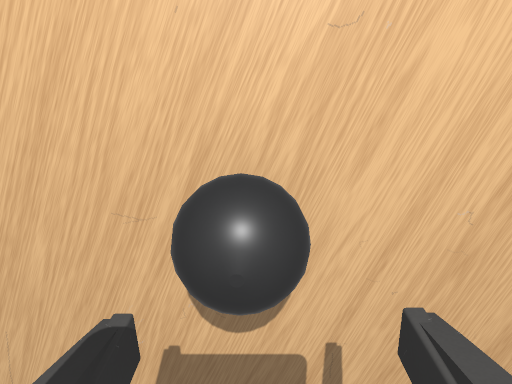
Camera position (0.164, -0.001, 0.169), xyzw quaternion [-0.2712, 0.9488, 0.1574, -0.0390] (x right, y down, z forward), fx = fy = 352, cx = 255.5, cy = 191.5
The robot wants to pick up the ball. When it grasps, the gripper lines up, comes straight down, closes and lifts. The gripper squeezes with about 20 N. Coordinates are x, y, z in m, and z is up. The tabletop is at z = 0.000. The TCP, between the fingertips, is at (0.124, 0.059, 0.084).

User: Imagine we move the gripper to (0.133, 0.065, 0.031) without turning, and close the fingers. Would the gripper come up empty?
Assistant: No.
